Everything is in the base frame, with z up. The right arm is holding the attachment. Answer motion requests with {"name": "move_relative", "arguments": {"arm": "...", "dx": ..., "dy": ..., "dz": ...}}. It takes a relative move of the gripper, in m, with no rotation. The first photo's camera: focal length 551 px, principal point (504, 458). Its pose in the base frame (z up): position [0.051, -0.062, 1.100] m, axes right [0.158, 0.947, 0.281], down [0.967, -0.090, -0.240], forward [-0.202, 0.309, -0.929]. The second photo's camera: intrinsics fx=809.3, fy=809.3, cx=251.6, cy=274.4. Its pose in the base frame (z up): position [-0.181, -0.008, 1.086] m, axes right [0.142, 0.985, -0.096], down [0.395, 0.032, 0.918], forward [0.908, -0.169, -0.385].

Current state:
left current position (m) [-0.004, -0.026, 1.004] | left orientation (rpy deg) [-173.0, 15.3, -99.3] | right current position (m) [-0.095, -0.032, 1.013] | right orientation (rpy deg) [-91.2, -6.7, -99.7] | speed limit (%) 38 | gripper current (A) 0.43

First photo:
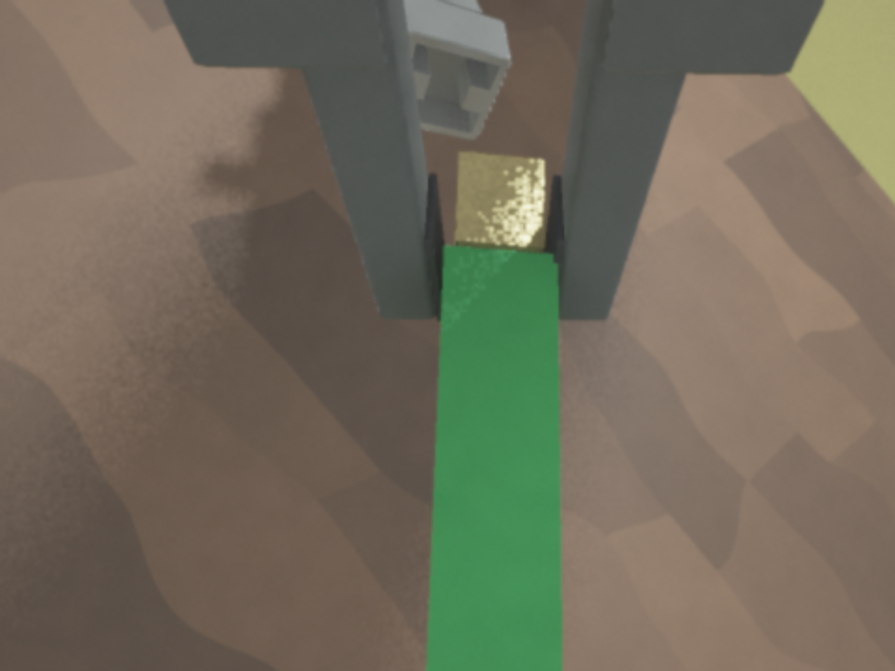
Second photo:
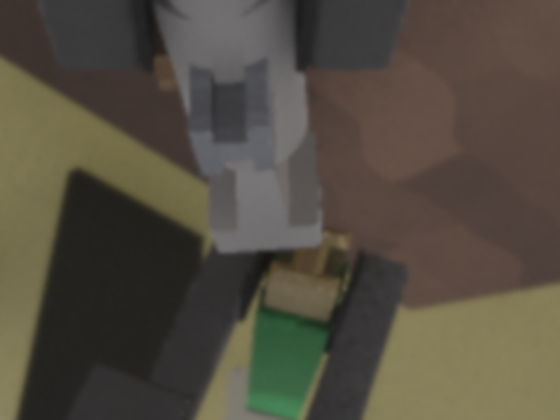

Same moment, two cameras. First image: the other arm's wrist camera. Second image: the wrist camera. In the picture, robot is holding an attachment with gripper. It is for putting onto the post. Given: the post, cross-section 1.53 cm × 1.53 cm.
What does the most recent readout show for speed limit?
38%

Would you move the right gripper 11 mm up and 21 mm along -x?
{"name": "move_relative", "arguments": {"arm": "right", "dx": -0.021, "dy": 0.000, "dz": 0.011}}

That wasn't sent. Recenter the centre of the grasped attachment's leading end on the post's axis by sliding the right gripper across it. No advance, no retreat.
{"name": "move_relative", "arguments": {"arm": "right", "dx": 0.002, "dy": 0.010, "dz": 0.001}}
